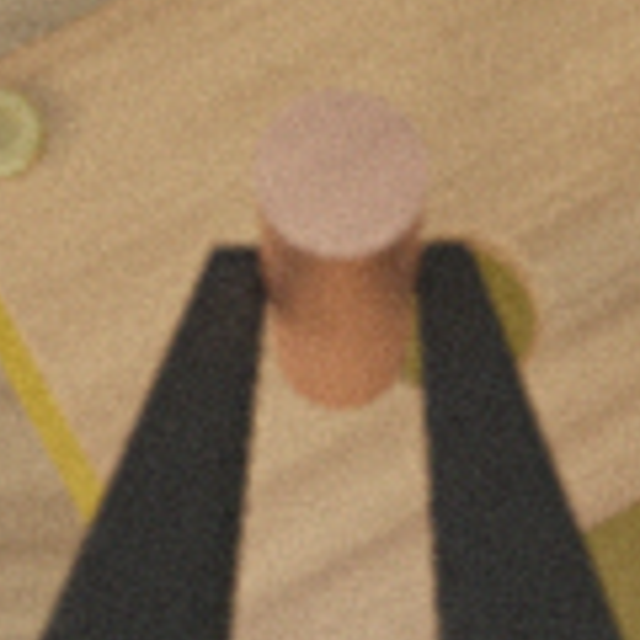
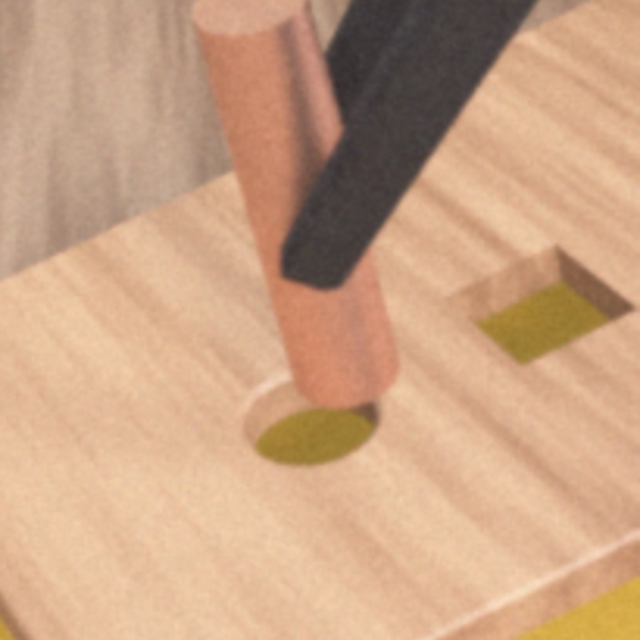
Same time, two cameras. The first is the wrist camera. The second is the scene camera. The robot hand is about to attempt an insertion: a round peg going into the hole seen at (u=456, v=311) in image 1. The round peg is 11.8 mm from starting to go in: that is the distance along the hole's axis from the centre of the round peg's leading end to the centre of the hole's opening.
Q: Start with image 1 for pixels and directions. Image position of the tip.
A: x=341, y=345

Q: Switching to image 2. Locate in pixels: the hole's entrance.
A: x=308, y=416

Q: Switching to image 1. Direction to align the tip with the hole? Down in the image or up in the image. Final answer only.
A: Up

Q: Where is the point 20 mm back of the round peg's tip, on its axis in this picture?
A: x=341, y=263

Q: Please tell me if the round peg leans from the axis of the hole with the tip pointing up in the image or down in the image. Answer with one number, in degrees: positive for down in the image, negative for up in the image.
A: +2

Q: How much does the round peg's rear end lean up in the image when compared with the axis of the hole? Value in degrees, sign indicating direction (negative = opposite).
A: +2

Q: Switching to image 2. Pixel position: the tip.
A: x=346, y=371

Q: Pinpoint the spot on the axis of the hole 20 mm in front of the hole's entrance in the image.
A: x=268, y=242

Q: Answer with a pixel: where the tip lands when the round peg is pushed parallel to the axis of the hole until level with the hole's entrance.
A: x=368, y=474

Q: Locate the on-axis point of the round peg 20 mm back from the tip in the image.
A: x=296, y=182

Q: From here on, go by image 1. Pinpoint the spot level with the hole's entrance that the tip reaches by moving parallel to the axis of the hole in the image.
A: x=343, y=378

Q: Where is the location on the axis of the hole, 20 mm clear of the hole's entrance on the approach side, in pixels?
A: x=468, y=244
